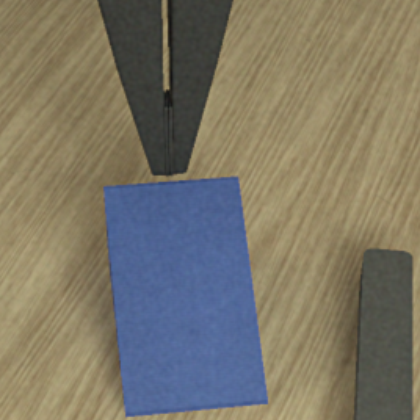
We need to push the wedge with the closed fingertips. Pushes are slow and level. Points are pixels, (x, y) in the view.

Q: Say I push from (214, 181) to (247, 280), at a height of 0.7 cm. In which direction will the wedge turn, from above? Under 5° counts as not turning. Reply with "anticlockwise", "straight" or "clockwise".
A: clockwise
